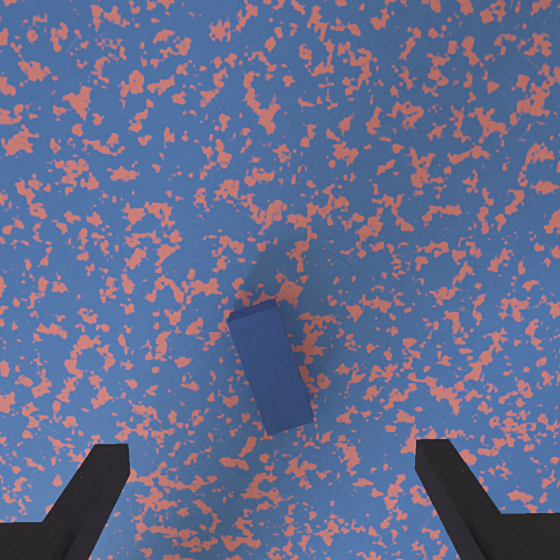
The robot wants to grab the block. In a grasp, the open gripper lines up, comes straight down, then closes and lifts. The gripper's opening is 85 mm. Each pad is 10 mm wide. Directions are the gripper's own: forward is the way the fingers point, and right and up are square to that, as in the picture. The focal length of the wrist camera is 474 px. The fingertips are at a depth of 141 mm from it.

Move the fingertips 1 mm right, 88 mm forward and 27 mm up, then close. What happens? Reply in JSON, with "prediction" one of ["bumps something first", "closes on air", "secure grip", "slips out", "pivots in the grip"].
{"prediction": "slips out"}

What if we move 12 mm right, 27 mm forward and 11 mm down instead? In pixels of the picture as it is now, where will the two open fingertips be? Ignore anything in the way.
(187, 443) and (424, 440)

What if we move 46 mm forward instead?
(164, 391) and (380, 389)

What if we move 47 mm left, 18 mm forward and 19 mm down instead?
(9, 480) and (259, 476)

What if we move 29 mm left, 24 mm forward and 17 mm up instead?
(61, 375) and (312, 372)

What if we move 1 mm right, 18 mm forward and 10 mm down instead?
(150, 454) and (401, 450)
